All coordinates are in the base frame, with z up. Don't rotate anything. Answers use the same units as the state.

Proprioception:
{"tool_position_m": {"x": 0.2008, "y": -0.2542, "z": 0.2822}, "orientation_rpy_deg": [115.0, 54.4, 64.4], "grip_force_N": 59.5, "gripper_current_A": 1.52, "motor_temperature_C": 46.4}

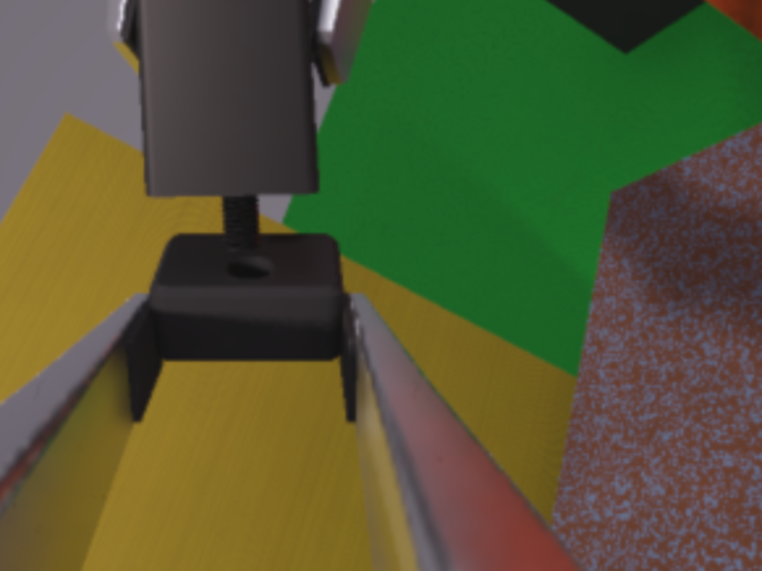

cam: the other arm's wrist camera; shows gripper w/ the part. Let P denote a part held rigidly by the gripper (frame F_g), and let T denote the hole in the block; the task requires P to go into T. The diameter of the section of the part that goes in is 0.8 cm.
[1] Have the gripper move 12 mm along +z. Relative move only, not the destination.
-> {"x": 0.0000, "y": 0.0000, "z": 0.0120}
